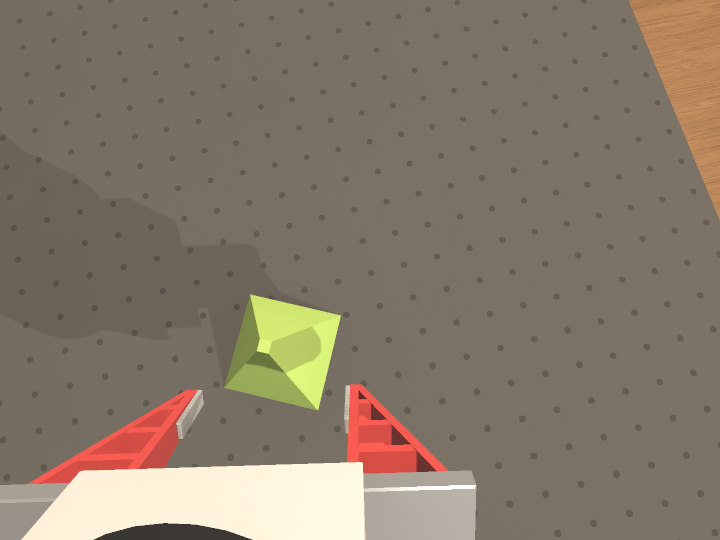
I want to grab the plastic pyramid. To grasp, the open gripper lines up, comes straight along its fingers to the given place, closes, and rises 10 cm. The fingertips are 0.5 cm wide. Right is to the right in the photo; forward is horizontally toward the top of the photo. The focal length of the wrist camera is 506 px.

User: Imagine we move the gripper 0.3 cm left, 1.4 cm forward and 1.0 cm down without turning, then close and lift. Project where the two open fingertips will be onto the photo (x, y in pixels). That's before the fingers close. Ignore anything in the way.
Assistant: (204, 356) and (337, 352)

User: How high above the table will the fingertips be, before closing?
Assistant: 2.0 cm

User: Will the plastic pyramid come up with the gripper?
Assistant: Yes

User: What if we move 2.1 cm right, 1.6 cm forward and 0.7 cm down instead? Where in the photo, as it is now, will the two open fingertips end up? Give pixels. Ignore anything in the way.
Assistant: (272, 348) and (406, 344)
